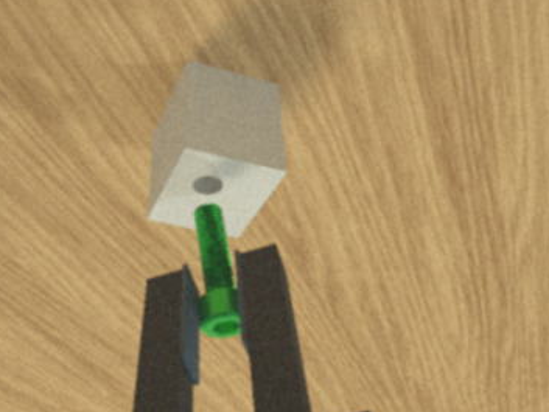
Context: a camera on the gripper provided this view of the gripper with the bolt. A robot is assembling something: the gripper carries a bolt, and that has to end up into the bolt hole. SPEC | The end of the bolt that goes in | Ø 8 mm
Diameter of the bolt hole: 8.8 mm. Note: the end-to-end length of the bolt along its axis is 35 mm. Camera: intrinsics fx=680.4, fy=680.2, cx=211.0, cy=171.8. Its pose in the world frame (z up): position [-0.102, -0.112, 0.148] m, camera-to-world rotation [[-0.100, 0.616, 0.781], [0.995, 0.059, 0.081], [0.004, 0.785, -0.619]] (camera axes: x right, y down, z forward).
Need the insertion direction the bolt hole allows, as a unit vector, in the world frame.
[0.00, 0.00, -1.00]
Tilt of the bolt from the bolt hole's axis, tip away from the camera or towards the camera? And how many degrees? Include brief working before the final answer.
Tip at (207, 211)
30 mm back along its center line: (223, 308)
If it were straight, that would be at (207, 311)
The difference has a component of 2.2 px towards the camera
At about 1.89 px/mm, that's 2.2 / 1.89 = 1.2 mm
Its back end leans asin(1.2 / 30) = 2° that way, so its tip points away from the camera
Answer: Away, 2 degrees
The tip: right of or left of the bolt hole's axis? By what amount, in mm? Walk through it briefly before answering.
Tip at (207, 211), bolt hole at (207, 185)
Gap along the axis ≈ 8.6 mm
Pushed straight in, it lands at (207, 185)
Its miss has a component of 0.1 px right
Scale that way ≈ 3.58 px/mm
Offset = 0.1 / 3.58 = 0.0 mm
Answer: 0.0 mm
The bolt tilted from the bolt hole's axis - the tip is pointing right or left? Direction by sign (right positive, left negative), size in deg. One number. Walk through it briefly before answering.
Tip at (207, 211)
30 mm back along its center line: (223, 308)
If it were straight, that would be at (207, 311)
The difference has a component of 15.3 px right
At about 4.1 px/mm, that's 15.3 / 4.1 = 3.7 mm
Its back end leans asin(3.7 / 30) = 7° that way, so its tip points left
Answer: -7
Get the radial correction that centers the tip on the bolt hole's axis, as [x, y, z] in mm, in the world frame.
[-0.1, 0.0, 0.0]
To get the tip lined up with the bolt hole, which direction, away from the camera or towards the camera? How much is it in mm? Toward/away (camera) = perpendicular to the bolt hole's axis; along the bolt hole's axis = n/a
Towards, 0.1 mm
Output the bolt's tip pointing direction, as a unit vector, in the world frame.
[0.05, -0.12, -0.99]
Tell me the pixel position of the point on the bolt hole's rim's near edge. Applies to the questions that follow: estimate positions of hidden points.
(207, 175)
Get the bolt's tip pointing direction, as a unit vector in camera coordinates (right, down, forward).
[-0.13, -0.75, 0.64]
